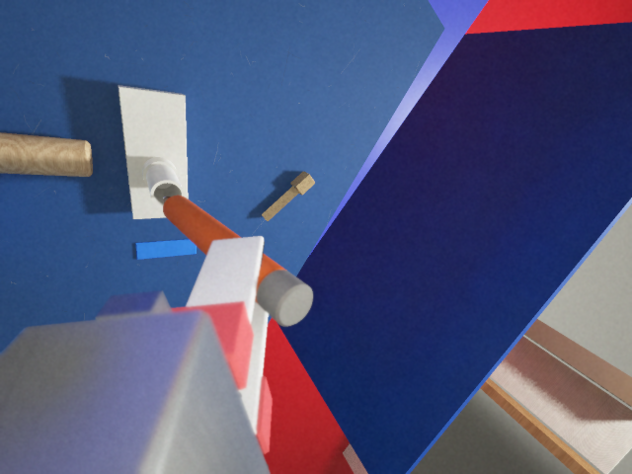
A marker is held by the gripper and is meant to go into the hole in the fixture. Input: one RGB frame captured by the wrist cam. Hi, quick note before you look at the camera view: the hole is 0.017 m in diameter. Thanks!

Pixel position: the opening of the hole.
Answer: x=168, y=195
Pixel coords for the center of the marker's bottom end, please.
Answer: x=164, y=197
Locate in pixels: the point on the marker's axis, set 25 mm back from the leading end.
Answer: x=177, y=208
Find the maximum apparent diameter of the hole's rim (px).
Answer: 28
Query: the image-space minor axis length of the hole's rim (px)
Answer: 24
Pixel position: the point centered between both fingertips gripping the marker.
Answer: x=243, y=260
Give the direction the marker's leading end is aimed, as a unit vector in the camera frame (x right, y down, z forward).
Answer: [-0.66, -0.35, 0.67]
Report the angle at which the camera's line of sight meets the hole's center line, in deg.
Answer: 20
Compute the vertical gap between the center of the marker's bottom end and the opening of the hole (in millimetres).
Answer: 3.1
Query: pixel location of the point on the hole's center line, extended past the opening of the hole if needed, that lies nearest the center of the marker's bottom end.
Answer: x=168, y=196
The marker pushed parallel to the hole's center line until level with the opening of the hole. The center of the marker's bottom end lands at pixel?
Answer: x=163, y=196
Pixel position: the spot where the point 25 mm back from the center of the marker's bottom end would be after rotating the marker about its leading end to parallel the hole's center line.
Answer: x=169, y=212
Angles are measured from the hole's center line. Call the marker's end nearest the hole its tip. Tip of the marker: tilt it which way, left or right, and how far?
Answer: 12° to the right
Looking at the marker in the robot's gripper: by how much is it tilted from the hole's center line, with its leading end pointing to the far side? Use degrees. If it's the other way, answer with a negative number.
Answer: 1
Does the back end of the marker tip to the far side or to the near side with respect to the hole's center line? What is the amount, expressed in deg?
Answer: 1° to the near side
